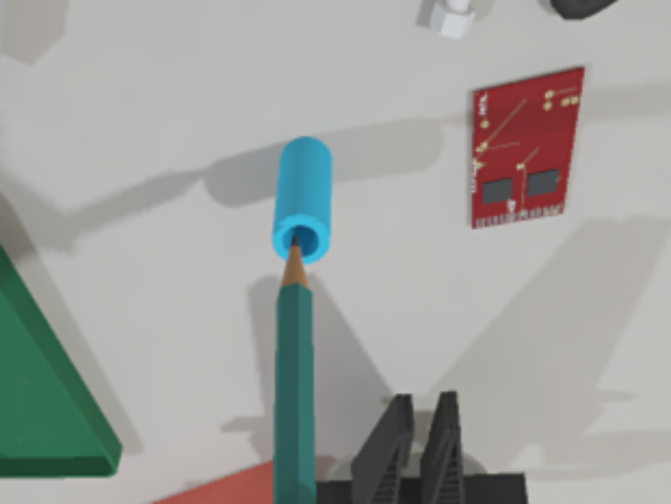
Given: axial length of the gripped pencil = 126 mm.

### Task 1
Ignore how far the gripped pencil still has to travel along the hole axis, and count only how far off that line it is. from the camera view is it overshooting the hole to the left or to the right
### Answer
to the left

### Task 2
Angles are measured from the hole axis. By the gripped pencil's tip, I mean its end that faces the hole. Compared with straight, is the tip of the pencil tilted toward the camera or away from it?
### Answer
The tip is tilted 3° toward the camera.

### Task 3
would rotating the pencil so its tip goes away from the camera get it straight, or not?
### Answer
yes

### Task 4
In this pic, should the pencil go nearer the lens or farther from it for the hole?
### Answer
Farther

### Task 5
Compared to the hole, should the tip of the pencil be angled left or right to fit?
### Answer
Right.

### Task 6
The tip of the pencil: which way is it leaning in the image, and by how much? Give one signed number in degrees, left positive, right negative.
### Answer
3°

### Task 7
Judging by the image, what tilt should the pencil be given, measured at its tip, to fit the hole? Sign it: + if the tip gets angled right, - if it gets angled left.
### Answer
3°
